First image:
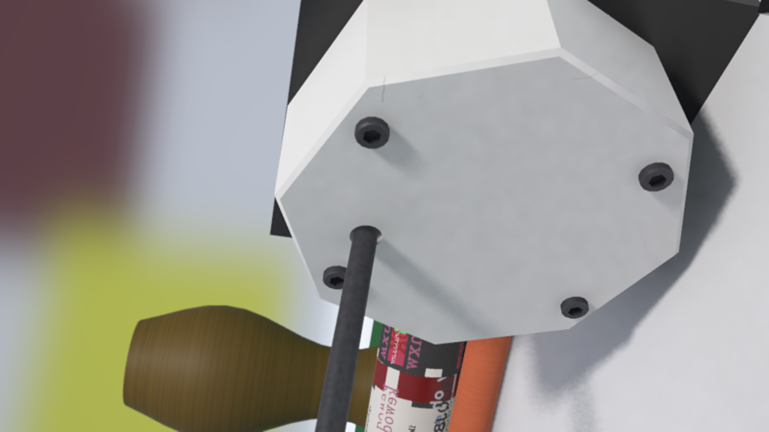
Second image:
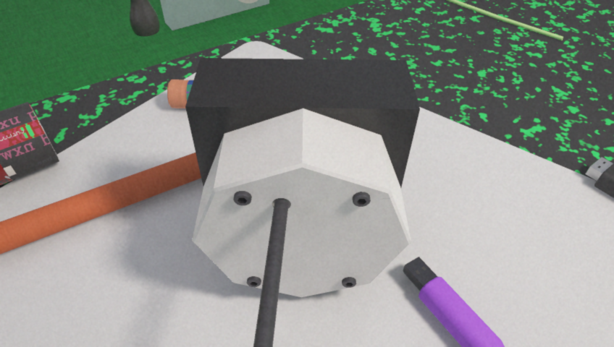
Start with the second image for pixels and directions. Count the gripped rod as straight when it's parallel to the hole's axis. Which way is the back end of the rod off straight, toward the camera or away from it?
Toward the camera, by 6°.

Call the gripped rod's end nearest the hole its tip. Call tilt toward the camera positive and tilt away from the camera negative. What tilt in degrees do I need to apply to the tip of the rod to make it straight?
+6°

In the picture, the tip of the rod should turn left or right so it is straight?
left

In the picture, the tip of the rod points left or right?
right

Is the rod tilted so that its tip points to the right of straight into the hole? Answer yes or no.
yes
